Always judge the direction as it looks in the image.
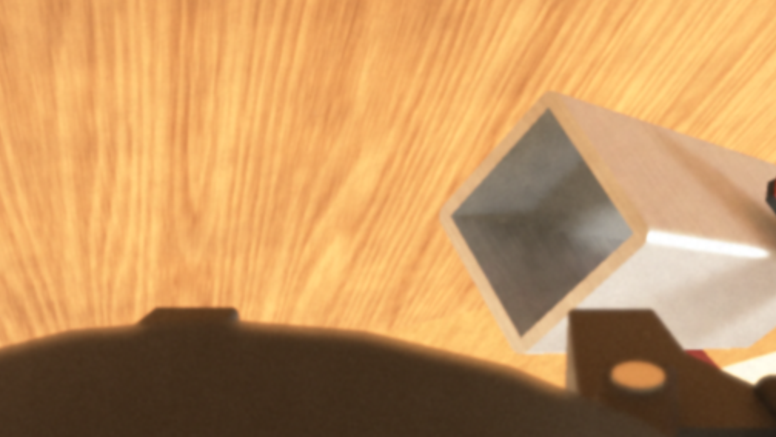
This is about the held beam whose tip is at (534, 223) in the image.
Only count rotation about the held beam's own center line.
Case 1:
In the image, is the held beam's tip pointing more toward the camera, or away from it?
toward
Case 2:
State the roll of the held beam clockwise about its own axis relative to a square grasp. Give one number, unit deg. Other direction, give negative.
-15
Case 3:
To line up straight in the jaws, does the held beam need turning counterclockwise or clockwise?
clockwise
